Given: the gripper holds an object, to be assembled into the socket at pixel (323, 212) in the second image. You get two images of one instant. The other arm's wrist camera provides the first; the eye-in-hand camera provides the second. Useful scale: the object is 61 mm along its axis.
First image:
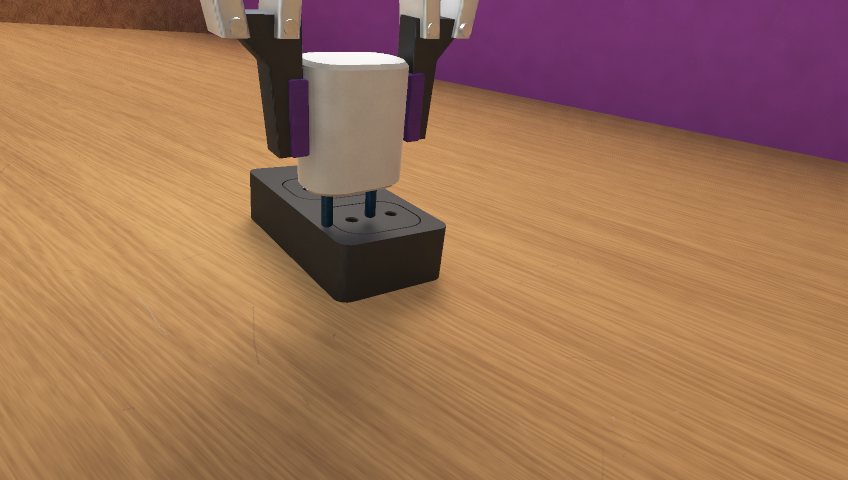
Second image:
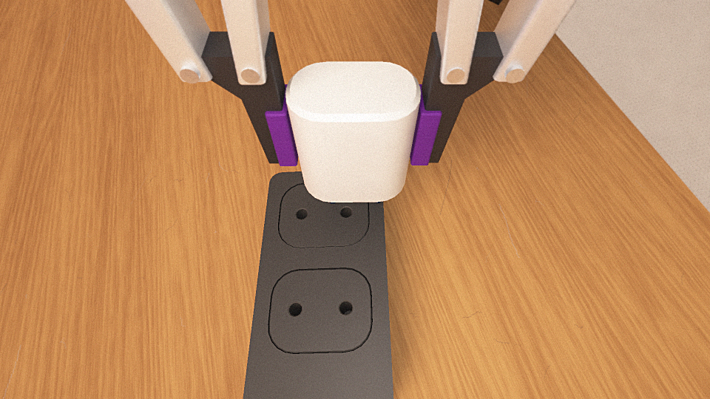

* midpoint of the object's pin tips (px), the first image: [349, 220]
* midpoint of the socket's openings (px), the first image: [371, 216]
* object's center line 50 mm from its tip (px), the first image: [353, 91]
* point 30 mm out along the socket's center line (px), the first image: [377, 145]
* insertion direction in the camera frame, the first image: [-0.11, 0.91, 0.40]
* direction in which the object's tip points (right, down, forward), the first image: [-0.10, 0.87, 0.48]
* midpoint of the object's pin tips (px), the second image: [355, 199]
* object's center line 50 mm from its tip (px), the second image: [353, 114]
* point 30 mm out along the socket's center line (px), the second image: [311, 174]
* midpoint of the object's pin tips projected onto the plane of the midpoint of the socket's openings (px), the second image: [355, 201]
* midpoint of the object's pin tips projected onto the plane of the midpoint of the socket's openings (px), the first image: [348, 225]
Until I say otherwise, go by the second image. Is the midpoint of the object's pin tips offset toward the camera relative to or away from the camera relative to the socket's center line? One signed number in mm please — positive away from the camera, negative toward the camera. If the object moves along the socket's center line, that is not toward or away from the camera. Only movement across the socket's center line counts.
1.7
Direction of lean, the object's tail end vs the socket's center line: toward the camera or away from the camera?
away
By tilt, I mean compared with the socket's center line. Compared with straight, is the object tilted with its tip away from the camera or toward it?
It's tilted with its tip toward the camera.
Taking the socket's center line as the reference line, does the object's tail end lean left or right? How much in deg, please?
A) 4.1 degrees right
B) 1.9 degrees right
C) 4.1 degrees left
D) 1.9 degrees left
A
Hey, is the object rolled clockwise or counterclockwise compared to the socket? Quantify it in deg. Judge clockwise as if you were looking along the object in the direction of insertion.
0.0 degrees
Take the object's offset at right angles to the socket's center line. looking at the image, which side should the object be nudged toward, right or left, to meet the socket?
left
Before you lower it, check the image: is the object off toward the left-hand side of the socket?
No
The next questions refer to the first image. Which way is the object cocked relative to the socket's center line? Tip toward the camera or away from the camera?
away
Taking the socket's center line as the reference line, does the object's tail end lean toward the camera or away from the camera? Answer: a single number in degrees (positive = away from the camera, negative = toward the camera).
-4.7
